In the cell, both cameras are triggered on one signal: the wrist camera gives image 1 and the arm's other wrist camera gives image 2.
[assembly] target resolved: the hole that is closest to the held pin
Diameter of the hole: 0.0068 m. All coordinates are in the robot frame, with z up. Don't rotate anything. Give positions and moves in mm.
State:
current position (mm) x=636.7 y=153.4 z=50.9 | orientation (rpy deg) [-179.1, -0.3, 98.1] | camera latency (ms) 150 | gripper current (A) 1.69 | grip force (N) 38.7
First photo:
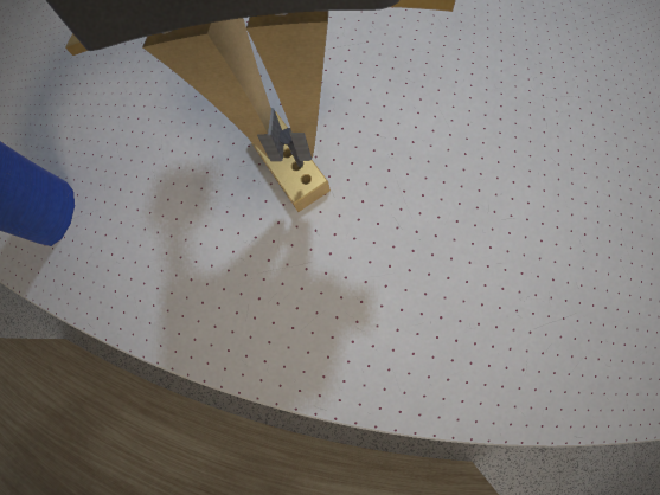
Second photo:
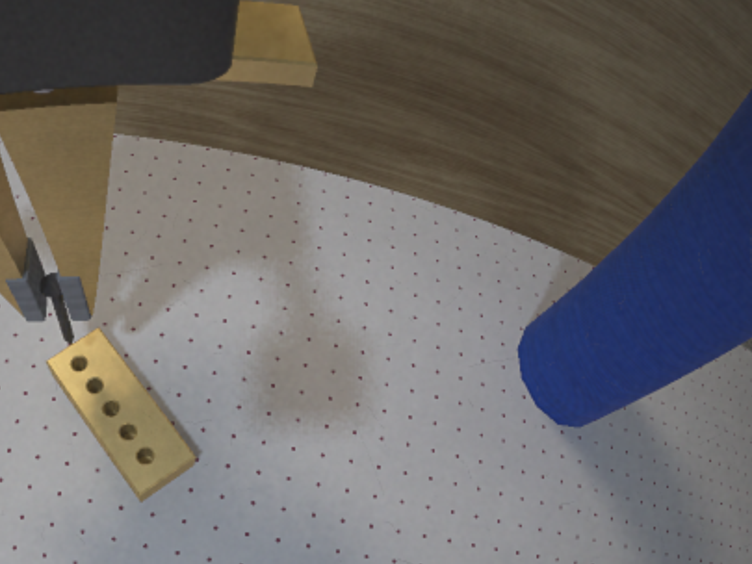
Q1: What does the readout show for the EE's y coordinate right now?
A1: 153.4
